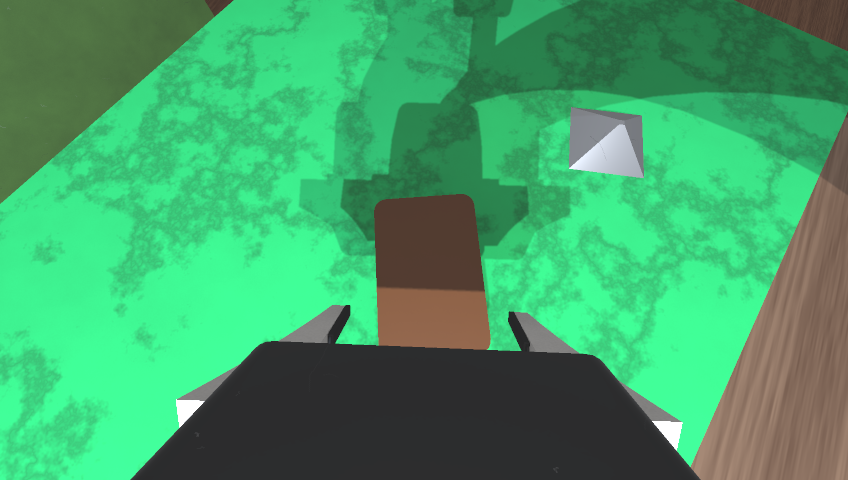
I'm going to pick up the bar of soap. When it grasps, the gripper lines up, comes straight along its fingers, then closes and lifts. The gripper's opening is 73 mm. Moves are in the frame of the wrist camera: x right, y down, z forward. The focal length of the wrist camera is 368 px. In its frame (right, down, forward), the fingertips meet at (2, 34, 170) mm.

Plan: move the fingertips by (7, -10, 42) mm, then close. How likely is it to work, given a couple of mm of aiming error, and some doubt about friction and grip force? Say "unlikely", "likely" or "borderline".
borderline

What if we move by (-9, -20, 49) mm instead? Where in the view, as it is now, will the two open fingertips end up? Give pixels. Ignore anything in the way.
(351, 261) and (474, 266)

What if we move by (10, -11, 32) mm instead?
(380, 279) and (513, 284)

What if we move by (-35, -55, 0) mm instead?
(275, 192) and (432, 197)

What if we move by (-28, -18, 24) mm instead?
(306, 267) and (444, 272)
